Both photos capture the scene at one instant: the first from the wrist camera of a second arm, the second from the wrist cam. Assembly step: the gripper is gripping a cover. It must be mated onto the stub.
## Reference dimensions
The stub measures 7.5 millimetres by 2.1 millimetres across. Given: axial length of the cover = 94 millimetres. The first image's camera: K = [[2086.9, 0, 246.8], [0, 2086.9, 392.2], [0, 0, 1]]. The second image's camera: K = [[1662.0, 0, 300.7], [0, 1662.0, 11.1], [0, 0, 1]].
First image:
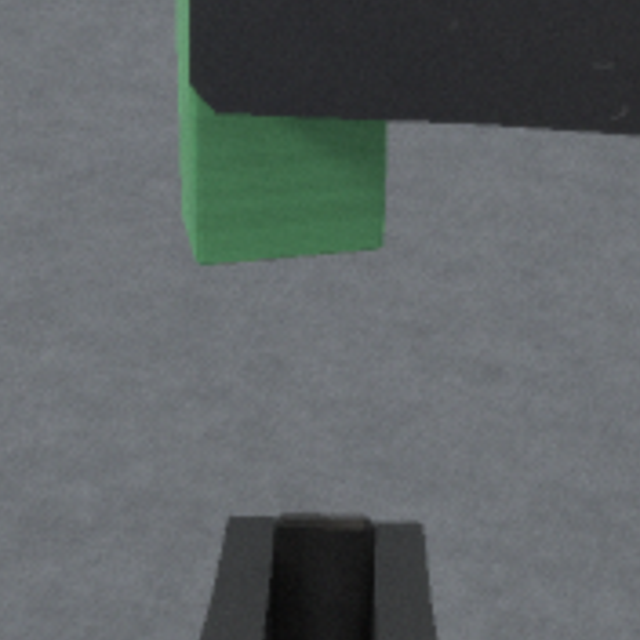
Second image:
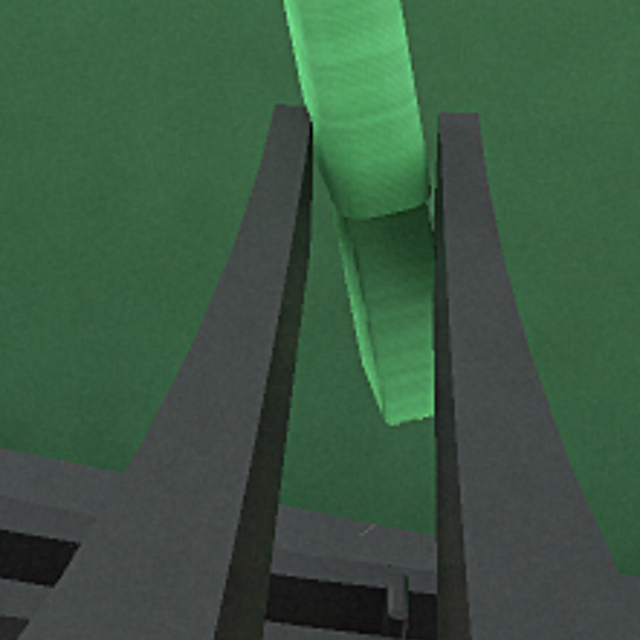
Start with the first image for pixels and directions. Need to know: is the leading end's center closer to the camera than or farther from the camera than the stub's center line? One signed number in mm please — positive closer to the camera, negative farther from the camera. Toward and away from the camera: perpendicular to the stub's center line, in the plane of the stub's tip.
1

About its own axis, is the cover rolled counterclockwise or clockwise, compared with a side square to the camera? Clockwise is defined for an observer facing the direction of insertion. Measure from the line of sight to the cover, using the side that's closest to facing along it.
Counterclockwise

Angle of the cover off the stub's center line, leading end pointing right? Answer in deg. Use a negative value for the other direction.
1

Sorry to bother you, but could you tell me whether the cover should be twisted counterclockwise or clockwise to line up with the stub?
Clockwise

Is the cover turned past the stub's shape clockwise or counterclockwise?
counterclockwise

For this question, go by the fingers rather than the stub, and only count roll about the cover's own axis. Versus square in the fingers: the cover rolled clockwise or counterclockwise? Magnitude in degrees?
Counterclockwise, 13°

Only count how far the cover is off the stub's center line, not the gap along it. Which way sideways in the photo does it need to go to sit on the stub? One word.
right

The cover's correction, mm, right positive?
4 mm

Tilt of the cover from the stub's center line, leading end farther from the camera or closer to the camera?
Farther

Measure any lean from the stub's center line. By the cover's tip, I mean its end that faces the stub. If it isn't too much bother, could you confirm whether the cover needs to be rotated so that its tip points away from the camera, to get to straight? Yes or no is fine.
No

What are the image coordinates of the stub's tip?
(325, 516)

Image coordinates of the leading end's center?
(281, 232)

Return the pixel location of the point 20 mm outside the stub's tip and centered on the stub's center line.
(334, 250)

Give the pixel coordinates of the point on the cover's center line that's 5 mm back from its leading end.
(281, 168)

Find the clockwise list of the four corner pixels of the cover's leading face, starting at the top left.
(181, 214), (362, 198), (385, 251), (196, 268)

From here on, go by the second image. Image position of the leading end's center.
(411, 385)

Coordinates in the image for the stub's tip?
(399, 590)

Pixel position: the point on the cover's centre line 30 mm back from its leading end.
(359, 106)

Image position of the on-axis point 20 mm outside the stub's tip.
(424, 420)

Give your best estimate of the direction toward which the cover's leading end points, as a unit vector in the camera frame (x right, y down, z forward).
[0.18, 0.94, 0.29]

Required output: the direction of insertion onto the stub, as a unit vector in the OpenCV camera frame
[-0.10, 0.94, 0.33]

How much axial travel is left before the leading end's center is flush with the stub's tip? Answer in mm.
21 mm

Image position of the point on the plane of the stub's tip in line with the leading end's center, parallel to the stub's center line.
(385, 565)

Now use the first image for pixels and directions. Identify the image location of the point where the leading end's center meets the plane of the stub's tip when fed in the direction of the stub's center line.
(274, 521)

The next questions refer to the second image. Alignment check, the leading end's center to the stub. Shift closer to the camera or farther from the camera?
Closer
